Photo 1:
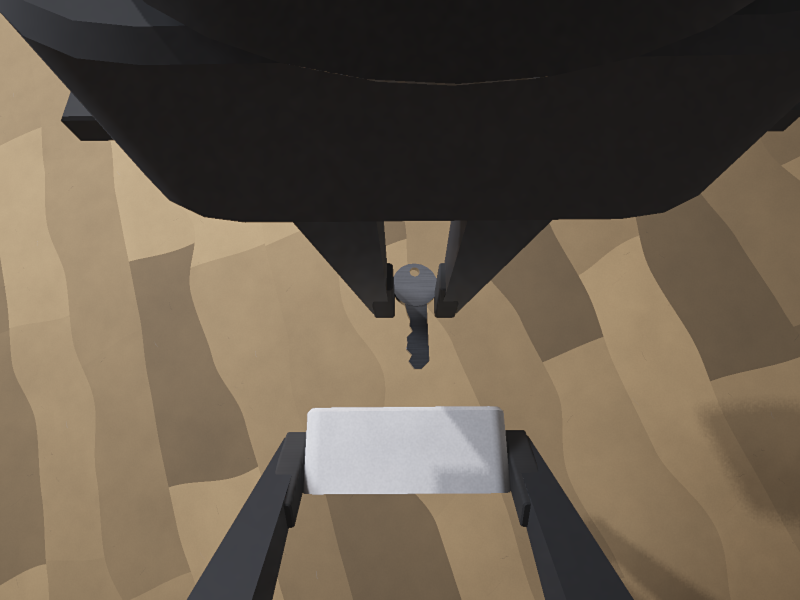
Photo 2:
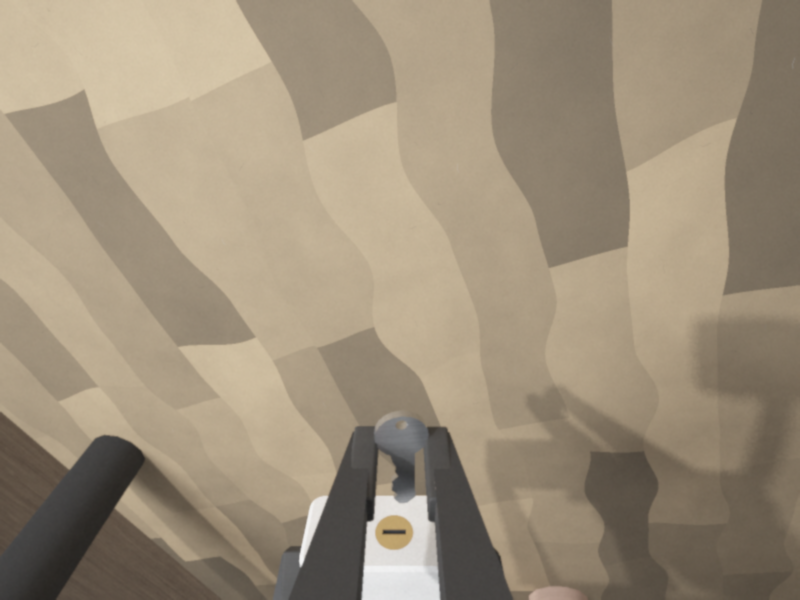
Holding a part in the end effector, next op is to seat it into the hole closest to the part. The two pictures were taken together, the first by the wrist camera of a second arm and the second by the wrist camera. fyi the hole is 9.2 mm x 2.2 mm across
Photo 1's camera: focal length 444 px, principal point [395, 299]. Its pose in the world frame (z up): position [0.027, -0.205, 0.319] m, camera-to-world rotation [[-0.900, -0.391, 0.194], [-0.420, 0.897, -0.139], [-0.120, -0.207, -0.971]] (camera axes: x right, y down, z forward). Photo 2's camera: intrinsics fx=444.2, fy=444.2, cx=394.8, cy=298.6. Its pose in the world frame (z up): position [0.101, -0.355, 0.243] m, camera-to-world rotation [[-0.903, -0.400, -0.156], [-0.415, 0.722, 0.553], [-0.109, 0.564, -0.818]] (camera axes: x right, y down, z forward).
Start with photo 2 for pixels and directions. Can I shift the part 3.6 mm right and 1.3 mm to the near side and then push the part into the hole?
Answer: No. That move goes the wrong way. Turn the part 6° clockwise, as seen from its back end. Move the part 3.6 mm left and 1.3 mm to the near side. Then push it straight in.
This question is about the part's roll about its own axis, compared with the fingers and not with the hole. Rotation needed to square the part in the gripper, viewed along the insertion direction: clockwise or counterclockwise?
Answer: Clockwise
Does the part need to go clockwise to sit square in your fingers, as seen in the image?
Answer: Yes
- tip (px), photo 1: [417, 369]
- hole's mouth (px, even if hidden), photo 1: [408, 411]
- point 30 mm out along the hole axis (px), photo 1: [407, 332]
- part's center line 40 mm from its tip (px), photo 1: [414, 271]
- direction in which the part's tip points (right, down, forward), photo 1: [0.02, 0.95, -0.32]
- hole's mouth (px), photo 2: [394, 531]
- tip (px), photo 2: [403, 501]
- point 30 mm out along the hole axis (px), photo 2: [392, 476]
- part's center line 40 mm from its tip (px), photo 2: [400, 420]
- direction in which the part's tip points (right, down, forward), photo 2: [0.03, 0.88, 0.47]
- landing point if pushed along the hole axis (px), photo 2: [403, 528]
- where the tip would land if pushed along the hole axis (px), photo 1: [418, 411]
